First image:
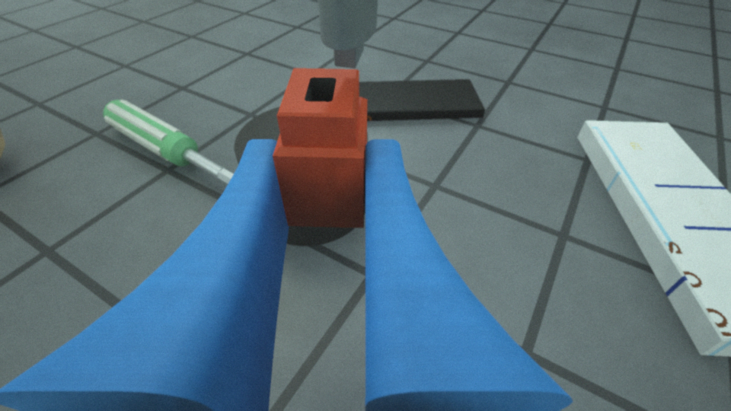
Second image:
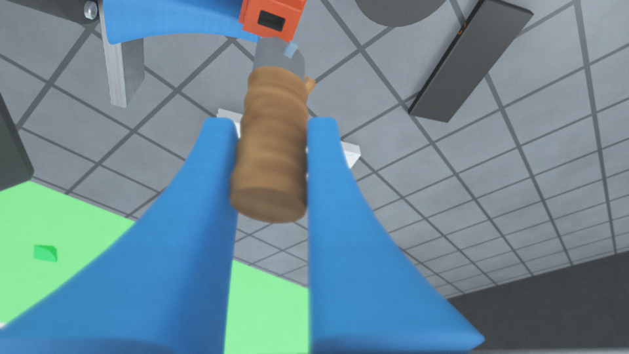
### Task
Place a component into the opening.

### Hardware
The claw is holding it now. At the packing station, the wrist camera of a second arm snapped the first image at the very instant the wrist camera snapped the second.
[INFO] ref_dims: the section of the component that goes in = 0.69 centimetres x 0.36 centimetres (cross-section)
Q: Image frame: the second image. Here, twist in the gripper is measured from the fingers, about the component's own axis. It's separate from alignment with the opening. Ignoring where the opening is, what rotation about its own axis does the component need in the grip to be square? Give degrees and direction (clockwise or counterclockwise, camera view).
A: 31° counterclockwise

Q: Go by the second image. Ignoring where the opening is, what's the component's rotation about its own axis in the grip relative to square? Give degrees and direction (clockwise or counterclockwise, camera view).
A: 31° clockwise
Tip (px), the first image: x=349, y=58

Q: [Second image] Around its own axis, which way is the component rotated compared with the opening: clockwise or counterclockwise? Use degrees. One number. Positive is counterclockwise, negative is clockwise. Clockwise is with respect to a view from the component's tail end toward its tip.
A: -10

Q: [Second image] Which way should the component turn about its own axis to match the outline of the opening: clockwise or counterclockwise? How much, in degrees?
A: Counterclockwise, 10°
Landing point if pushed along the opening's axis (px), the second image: x=282, y=40
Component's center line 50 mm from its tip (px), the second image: x=271, y=169

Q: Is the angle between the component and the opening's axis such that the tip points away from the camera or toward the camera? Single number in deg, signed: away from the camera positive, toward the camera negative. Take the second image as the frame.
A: -1
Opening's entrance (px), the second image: x=271, y=21

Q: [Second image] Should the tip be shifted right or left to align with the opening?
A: Left

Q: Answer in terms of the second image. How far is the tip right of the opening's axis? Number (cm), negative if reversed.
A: 0.36
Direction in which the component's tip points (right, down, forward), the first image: [-0.02, 0.67, 0.74]
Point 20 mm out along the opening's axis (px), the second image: x=269, y=57
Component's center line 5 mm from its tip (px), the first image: x=349, y=27
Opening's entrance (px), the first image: x=320, y=89
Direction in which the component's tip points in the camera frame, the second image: [-0.02, -0.78, 0.62]
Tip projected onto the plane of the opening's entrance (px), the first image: x=350, y=75

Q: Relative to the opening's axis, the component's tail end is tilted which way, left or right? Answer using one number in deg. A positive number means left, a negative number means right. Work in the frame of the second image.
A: 2

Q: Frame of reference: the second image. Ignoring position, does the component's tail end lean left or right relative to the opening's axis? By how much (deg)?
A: Left, 2°

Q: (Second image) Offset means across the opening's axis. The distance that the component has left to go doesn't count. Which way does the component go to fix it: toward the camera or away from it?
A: Toward the camera, 5.6 mm.

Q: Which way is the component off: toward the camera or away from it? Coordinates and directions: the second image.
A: Away from the camera, 5.6 mm.
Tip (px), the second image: x=282, y=45

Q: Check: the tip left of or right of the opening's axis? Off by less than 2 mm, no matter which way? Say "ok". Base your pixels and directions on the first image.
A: Right
